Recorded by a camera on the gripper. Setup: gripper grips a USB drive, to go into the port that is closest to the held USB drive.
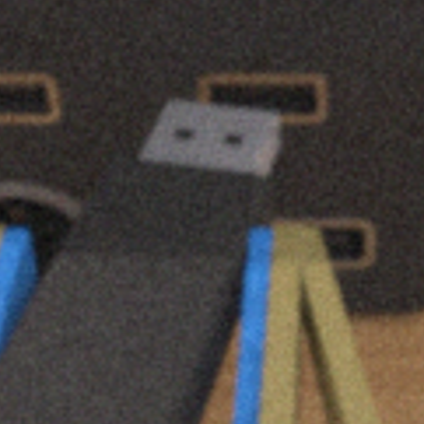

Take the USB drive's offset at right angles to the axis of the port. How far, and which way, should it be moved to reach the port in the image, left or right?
4 mm right
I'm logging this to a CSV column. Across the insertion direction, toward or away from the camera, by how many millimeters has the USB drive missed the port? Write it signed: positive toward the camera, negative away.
2
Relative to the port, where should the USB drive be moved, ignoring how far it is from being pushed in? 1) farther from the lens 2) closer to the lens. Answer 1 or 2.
1
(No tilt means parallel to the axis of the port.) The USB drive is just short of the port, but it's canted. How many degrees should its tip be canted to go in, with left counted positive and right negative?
+11°
